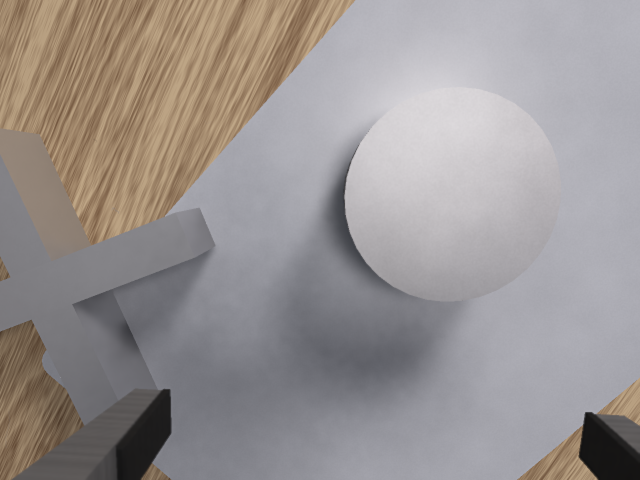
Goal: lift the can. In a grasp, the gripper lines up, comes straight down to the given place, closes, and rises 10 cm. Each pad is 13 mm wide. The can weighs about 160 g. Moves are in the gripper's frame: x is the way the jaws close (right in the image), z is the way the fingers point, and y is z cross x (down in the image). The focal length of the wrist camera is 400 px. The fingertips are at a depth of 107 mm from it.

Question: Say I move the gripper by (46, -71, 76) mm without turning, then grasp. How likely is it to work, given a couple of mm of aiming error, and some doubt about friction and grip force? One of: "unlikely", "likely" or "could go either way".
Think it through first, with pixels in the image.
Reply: Open fingertips: (345, 162) and (605, 171)
Their height above the table: 22 mm
Way in: clear.
The fingers overlap it by 13 mm from their tips.
Width at the pads: 82 mm
Once gripped, the pads press on it about 15° from head-on.
Weight: about 160 g
Center of mass: (440, 196), 13 mm horizontally from the middle of where it's gripped
The pads can hold that.
Answer: likely
